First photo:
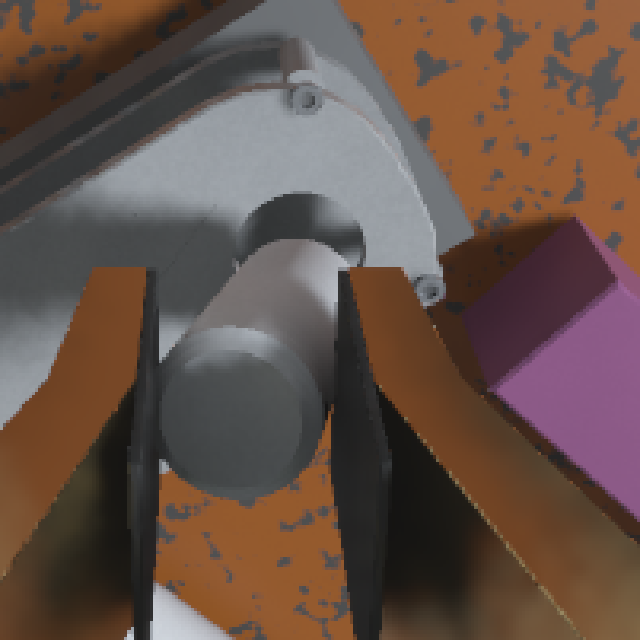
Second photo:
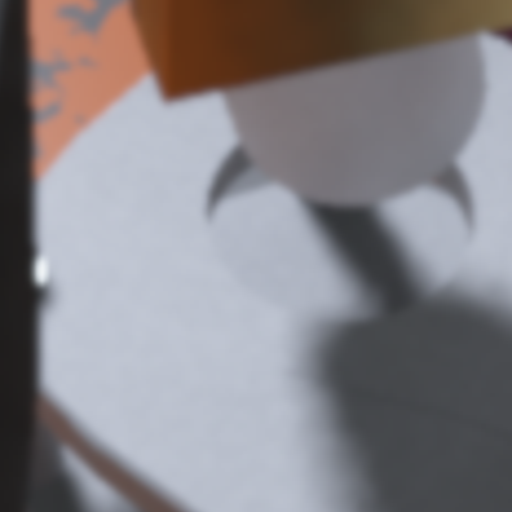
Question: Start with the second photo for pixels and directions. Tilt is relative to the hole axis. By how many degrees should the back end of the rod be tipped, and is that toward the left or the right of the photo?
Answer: 8°, toward the right.

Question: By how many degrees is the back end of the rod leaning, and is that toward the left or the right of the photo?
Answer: 8°, toward the left.

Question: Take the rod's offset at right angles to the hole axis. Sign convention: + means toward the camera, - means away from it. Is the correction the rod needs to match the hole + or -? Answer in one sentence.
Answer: The correction is -.

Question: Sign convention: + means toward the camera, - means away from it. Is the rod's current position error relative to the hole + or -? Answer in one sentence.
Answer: The error is +.

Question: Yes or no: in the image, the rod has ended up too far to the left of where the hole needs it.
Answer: No

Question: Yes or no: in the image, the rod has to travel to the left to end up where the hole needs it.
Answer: Yes

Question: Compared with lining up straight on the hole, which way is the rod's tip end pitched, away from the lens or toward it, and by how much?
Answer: Away from the lens, 15°

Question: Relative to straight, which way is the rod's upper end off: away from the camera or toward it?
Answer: Its upper end is off toward the camera.

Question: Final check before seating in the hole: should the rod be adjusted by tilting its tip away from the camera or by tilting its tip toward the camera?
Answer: It should be adjusted by tilting its tip 15° toward the camera.
